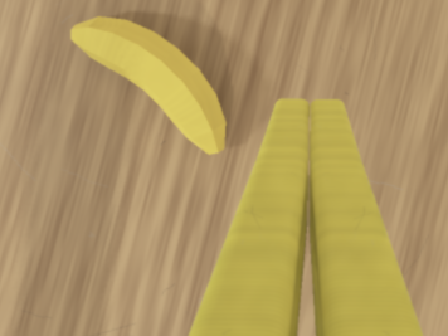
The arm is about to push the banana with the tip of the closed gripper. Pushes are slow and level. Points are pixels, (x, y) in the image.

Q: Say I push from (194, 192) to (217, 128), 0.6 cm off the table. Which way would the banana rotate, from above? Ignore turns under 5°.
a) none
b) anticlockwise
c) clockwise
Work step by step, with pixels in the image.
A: In the image, it goes mostly up.
The center of mass is at (156, 74). Projected to the push's height, it's at (160, 73).
The push's line passes right of the center of mass.
Pushing up, right of the center of mass, turns it counterclockwise.
Answer: b
